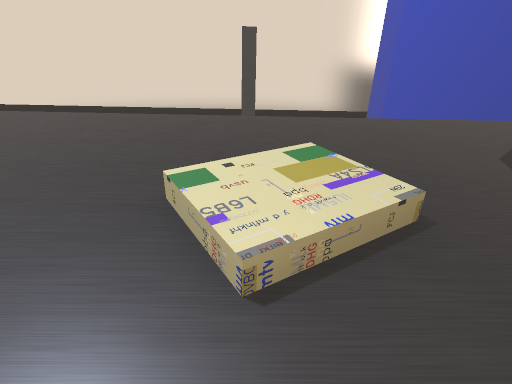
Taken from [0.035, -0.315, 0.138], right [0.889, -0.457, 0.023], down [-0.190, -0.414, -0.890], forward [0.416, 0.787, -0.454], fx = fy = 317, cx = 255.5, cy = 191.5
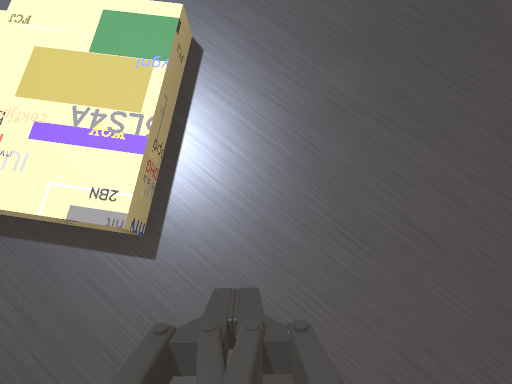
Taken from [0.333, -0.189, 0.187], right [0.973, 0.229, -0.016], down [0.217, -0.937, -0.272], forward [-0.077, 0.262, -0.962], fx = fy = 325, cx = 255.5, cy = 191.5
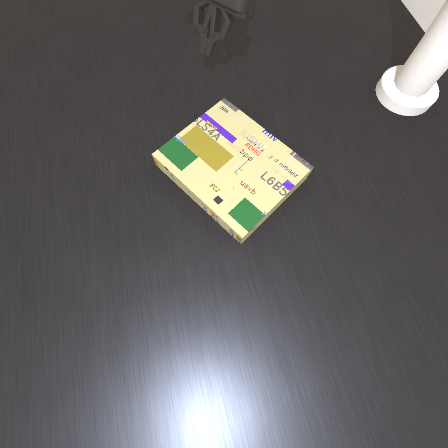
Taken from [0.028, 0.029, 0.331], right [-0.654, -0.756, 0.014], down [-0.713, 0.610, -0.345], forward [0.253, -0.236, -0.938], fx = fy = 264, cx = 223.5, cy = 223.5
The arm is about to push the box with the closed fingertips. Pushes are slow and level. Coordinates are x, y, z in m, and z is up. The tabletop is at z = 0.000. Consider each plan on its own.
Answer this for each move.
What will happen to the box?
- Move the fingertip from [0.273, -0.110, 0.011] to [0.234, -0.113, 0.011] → It slides along with almost no turn.
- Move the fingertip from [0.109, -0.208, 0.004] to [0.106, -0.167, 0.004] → It slides, and turns clockwise by about 10° (seen from above).
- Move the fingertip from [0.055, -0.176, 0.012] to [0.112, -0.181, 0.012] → It slides, and turns counterclockwise by about 15° (seen from above).
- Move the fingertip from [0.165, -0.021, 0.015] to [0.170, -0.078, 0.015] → It slides along with almost no turn.
